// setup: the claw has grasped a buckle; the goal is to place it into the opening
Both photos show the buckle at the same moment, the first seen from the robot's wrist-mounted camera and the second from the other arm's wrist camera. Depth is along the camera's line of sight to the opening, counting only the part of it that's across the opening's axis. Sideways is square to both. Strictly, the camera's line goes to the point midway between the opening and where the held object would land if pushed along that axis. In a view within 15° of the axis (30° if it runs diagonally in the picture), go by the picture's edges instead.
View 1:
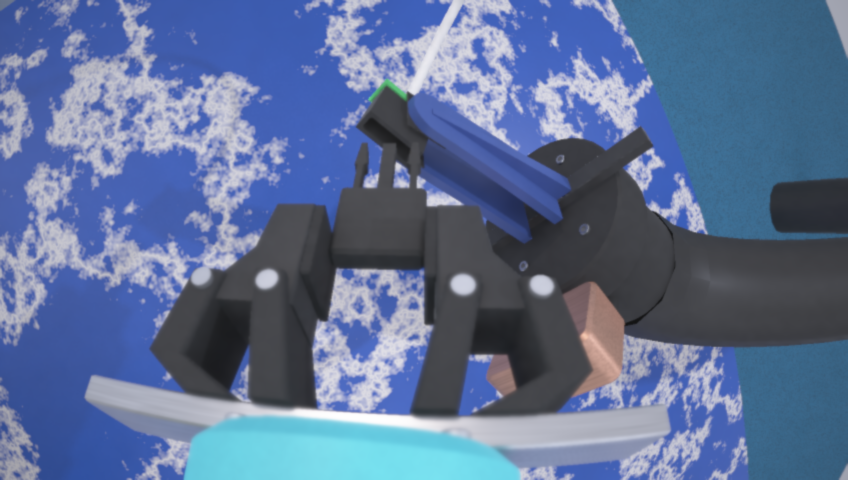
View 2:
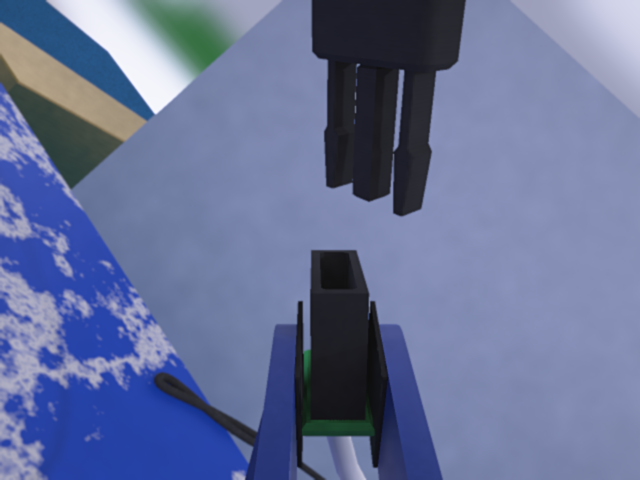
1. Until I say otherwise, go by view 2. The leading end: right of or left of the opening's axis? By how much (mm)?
Right, 5 mm

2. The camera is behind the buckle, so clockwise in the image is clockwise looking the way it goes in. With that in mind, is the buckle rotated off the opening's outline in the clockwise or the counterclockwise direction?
It's rotated off in the counterclockwise direction.

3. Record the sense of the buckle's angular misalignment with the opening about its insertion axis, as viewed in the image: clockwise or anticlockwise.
anticlockwise

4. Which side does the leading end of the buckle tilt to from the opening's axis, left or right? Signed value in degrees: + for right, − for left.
-0.9

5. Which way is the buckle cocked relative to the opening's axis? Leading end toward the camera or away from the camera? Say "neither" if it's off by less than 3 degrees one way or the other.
Away

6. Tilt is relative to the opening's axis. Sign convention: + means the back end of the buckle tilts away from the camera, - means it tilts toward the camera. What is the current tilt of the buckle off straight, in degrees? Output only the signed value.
-11.5
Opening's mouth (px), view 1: x=389, y=140
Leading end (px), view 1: x=390, y=148
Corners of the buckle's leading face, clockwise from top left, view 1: x=361, y=142, x=418, y=142, x=418, y=154, x=363, y=154
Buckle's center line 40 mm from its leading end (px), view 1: x=377, y=252
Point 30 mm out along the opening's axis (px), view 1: x=363, y=192
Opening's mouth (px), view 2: x=336, y=268
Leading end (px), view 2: x=371, y=196
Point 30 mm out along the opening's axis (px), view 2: x=338, y=82
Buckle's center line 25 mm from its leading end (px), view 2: x=380, y=28
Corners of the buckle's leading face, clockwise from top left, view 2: x=325, y=185, x=345, y=179, x=422, y=208, x=401, y=216
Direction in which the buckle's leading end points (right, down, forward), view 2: [0.00, 0.89, 0.46]
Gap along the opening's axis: 12 mm
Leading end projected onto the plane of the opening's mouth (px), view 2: x=368, y=268
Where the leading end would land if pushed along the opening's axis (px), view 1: x=399, y=129

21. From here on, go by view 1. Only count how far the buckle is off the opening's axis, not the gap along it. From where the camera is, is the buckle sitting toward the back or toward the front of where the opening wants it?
front

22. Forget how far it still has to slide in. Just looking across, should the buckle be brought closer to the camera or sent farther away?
farther away
